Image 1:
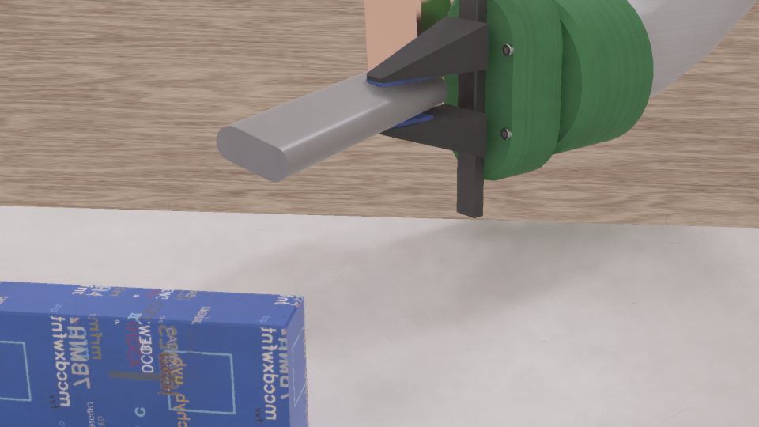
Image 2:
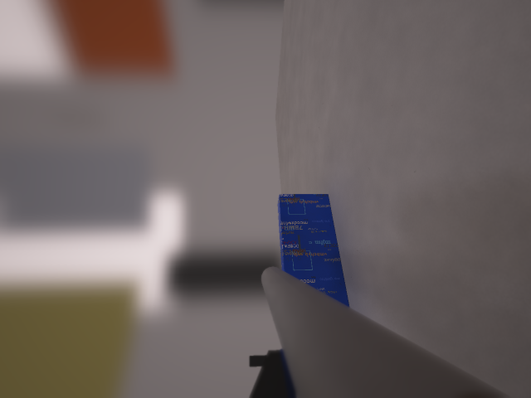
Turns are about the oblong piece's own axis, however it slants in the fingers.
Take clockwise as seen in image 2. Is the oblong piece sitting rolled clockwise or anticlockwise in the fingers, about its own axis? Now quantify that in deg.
anticlockwise, 17°
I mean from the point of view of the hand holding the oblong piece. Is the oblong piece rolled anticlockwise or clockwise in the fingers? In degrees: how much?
anticlockwise, 17°
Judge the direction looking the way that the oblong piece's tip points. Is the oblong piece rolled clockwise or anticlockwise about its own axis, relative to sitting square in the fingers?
anticlockwise
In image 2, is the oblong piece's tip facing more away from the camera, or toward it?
away
